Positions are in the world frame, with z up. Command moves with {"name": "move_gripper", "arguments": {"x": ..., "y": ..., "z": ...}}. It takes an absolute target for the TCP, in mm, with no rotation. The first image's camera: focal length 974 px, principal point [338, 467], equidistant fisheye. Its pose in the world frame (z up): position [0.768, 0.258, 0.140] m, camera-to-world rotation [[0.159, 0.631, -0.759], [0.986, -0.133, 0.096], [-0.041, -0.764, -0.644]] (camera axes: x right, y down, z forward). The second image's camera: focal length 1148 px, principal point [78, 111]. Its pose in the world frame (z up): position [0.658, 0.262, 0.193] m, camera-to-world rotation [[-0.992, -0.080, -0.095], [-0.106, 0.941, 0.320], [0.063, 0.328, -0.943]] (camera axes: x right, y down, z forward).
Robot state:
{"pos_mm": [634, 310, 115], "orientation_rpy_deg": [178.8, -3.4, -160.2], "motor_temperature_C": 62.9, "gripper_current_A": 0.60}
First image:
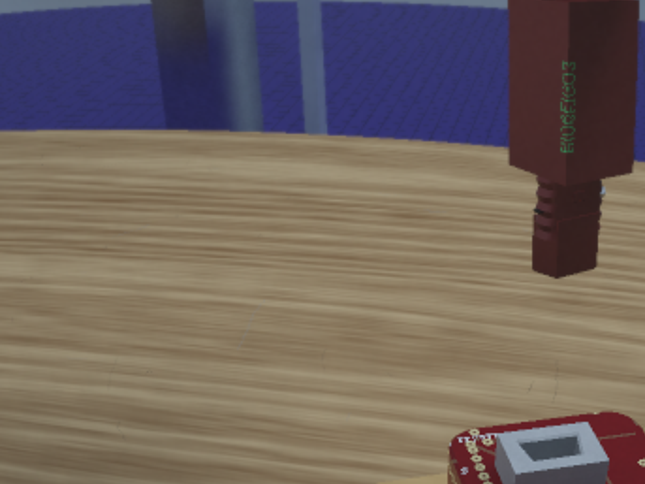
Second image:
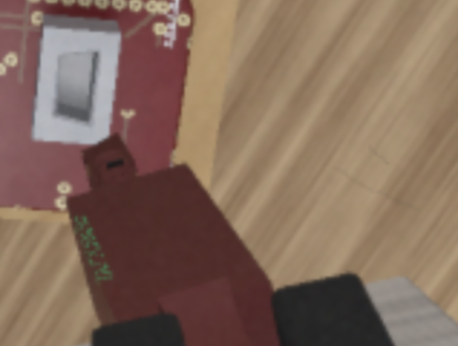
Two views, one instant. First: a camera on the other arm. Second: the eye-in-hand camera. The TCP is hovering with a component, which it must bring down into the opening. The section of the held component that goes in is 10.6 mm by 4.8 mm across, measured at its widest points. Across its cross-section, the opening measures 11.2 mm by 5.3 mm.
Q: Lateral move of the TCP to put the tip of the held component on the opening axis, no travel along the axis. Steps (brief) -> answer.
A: Now at [634, 310, 115]
Move by [2, 0, 0]
x: 634 + 2 = 636
y: 310 + 0 = 310
z: 115 + 0 = 115
Answer: {"name": "move_gripper", "arguments": {"x": 636, "y": 310, "z": 115}}

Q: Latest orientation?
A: [178.8, -3.4, -160.2]
